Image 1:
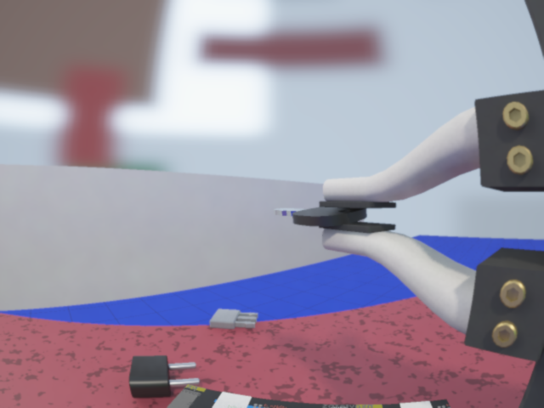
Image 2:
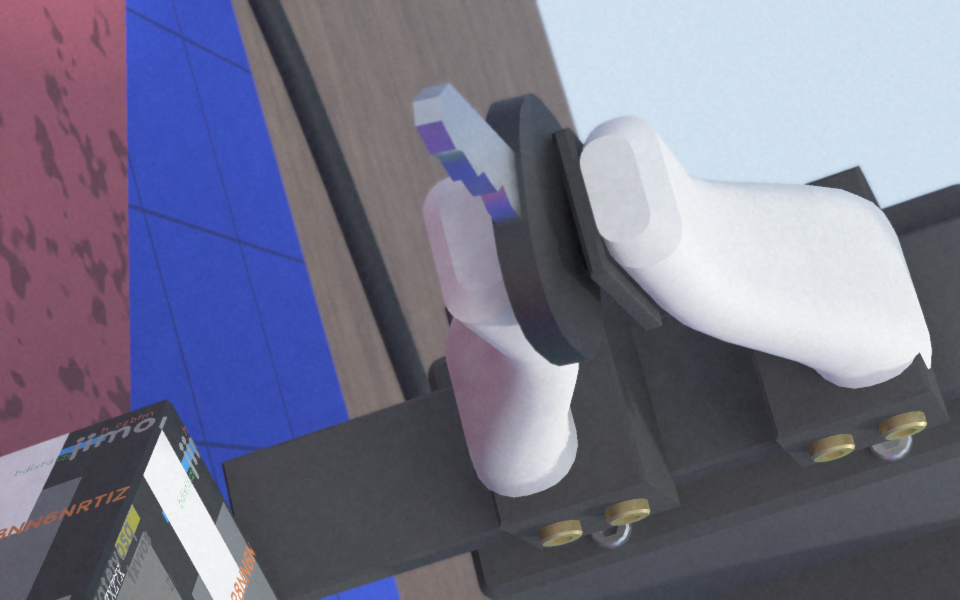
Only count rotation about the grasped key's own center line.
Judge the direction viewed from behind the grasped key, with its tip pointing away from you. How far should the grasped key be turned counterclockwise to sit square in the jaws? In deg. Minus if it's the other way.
-8
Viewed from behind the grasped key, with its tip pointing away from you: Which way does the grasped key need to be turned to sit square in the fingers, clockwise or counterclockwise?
clockwise
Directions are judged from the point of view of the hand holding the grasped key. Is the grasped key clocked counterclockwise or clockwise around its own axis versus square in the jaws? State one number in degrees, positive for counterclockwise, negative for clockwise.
+8
